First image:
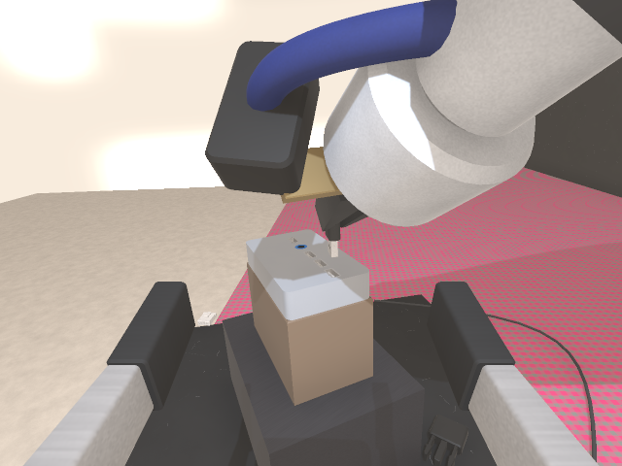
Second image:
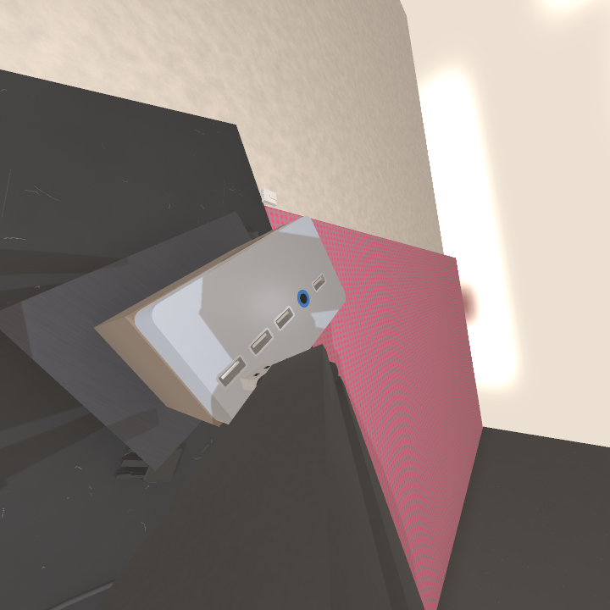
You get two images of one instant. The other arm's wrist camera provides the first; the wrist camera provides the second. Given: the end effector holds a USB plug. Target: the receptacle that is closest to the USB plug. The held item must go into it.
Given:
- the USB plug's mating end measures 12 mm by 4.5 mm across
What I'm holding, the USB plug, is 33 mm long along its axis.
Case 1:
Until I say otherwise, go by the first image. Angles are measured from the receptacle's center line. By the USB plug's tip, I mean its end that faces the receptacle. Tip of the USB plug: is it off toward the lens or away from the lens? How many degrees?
Toward the lens, 3°
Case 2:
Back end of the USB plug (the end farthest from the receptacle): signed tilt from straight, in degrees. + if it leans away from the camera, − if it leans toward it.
3°
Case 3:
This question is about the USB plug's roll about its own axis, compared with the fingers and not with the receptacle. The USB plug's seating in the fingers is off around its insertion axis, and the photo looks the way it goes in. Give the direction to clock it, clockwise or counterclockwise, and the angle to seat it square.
counterclockwise, 16°
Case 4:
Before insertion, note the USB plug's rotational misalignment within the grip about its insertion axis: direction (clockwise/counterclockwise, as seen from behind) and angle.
Clockwise, 16°
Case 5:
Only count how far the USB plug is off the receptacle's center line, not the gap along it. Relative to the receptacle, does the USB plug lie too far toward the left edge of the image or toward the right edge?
It lies too far toward the right edge.
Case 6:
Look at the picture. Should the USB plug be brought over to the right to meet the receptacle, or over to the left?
left
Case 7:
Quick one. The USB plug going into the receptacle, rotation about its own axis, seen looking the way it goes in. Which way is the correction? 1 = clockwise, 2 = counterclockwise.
2
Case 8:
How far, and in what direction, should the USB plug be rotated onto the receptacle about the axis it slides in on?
16 degrees counterclockwise
